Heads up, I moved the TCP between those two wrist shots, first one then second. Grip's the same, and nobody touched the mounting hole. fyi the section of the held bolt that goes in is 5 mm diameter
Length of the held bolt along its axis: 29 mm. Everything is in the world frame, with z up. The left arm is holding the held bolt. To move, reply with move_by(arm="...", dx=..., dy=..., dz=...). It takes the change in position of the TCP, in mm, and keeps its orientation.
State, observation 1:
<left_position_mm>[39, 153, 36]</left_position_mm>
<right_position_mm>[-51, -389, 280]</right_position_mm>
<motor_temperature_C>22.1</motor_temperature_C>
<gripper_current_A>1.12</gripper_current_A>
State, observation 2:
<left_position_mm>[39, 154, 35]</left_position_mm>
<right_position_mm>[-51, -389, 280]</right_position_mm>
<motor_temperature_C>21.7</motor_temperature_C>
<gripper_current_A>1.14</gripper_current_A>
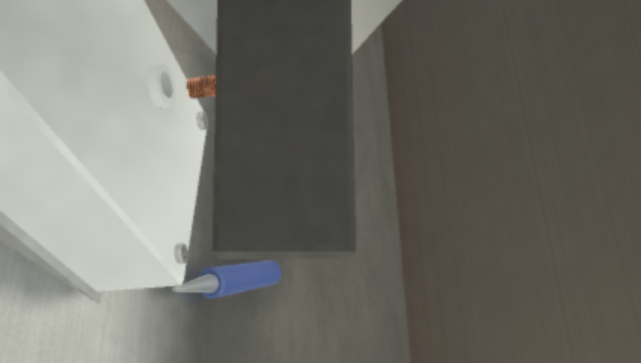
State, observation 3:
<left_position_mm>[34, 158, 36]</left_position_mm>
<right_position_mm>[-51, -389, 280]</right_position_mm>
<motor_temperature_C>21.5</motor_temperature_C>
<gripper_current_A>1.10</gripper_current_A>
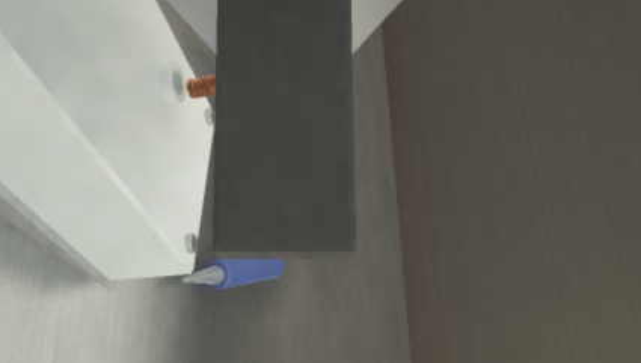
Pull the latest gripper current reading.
1.10 A
